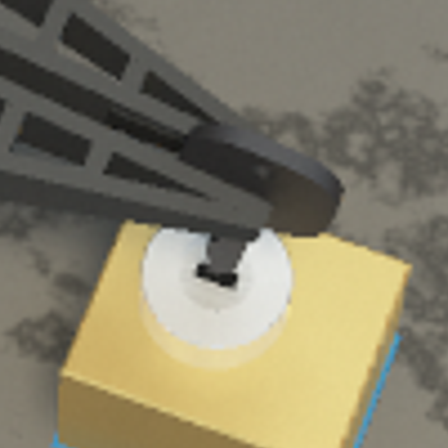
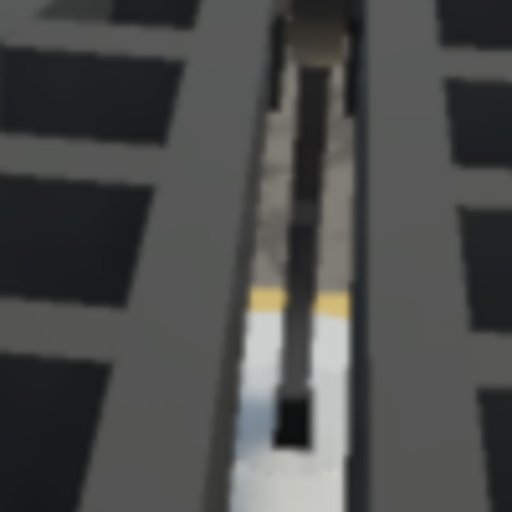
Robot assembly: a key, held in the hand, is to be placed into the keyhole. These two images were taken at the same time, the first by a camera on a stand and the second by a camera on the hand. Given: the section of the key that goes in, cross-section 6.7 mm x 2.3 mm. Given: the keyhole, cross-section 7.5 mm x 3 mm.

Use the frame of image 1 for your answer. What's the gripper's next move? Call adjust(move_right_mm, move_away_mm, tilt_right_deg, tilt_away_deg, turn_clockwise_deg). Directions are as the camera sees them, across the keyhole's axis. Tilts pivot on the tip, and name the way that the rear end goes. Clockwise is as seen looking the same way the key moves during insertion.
adjust(0.6, -0.4, -8, 1, -1)
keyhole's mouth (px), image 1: (216, 275)
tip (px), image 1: (214, 266)
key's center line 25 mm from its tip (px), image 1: (240, 216)
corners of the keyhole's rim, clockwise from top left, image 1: (199, 260), (240, 275), (234, 290), (193, 275)
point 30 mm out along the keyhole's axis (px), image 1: (224, 210)
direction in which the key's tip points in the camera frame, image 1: [-0.14, 0.40, 0.90]
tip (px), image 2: (294, 389)
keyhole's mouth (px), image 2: (294, 418)
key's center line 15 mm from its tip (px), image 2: (305, 204)
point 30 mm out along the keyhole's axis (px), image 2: (326, 68)
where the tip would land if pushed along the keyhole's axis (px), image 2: (290, 424)
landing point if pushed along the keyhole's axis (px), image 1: (213, 273)
